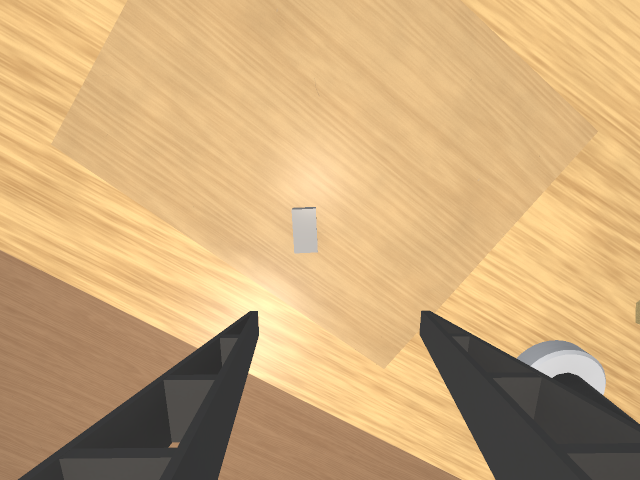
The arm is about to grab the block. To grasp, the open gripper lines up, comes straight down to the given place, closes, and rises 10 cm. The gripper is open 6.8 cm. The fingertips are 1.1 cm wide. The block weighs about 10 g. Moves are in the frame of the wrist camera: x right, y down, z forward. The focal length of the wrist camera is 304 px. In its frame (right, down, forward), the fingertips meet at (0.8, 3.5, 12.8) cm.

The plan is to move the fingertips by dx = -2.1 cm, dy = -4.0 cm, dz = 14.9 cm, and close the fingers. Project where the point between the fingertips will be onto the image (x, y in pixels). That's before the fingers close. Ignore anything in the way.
(305, 234)

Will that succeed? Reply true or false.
true
